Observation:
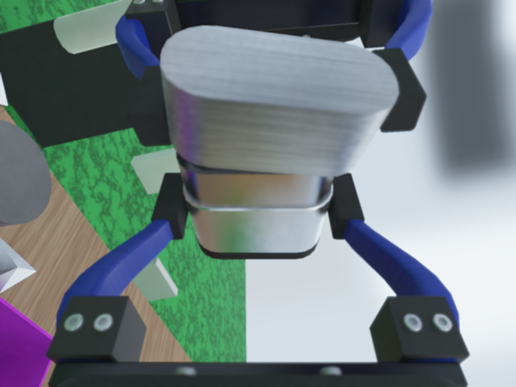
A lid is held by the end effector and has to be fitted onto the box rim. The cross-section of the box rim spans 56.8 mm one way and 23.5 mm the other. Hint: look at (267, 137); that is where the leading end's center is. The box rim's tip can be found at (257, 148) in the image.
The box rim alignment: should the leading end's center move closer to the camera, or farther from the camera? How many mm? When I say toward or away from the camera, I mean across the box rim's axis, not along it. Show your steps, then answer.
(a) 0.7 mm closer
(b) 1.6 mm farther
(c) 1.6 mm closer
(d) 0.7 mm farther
Leading end at (267, 137), box rim at (257, 148)
Gap along the axis ≈ 7.0 mm
Pushed straight on, it lands at (267, 151)
Its miss has a component of 3.3 px closer to the camera
Scale that way ≈ 2.08 px/mm
Offset = 3.3 / 2.08 = 1.6 mm
Answer: b
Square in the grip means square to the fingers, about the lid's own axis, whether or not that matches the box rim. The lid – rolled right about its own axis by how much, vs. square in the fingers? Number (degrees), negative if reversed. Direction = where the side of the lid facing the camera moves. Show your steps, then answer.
Across its leading end, its midline runs from (171, 128) to (357, 145)
Square in the fingers, that would run from (171, 128) to (357, 144)
So it's rolled about 1° left
Answer: -1
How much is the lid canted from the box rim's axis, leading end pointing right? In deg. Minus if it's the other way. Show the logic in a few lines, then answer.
Leading end at (267, 137)
20 mm back along its center line: (278, 88)
If it were straight, that would be at (269, 84)
The difference has a component of 9.5 px right
At about 3.58 px/mm, that's 9.5 / 3.58 = 2.7 mm
Its back end leans asin(2.7 / 20) = 8° that way, so its leading end points left
Answer: -8
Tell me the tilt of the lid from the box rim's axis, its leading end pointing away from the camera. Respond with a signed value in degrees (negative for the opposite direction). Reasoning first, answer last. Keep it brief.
Leading end at (267, 137)
20 mm back along its center line: (278, 88)
If it were straight, that would be at (269, 84)
The difference has a component of 3.0 px closer to the camera
At about 2.18 px/mm, that's 3.0 / 2.18 = 1.4 mm
Its back end leans asin(1.4 / 20) = 4° that way, so its leading end points farther from the camera
Answer: 4
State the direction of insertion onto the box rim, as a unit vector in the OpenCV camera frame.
[0.00, 0.60, 0.80]
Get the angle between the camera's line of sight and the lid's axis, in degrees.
43
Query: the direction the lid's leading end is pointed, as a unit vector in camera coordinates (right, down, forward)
[-0.13, 0.53, 0.84]
